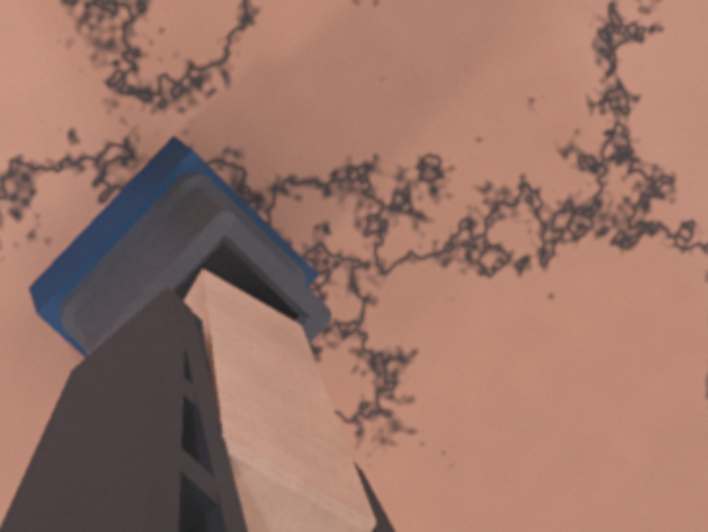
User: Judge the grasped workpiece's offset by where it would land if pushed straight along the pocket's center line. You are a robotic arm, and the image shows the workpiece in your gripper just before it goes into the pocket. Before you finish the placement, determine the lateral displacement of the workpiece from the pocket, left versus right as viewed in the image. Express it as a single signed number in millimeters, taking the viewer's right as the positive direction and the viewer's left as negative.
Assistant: -1.1 mm
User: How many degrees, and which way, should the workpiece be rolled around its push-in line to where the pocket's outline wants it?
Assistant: 15° clockwise.
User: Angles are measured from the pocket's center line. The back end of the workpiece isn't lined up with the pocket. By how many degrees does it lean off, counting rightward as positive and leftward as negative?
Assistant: -13°
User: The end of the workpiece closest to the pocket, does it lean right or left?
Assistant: It leans right.
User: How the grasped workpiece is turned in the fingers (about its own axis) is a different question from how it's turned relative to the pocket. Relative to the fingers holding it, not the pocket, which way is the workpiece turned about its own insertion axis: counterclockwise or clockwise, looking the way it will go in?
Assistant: Counterclockwise
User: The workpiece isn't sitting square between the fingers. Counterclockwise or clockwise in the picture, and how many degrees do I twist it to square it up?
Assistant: Clockwise, 16°
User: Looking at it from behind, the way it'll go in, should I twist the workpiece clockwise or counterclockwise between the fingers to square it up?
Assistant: clockwise
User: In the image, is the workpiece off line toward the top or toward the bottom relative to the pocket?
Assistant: Toward the bottom
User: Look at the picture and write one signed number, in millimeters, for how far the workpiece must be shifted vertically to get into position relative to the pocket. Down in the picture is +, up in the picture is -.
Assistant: -1.7 mm
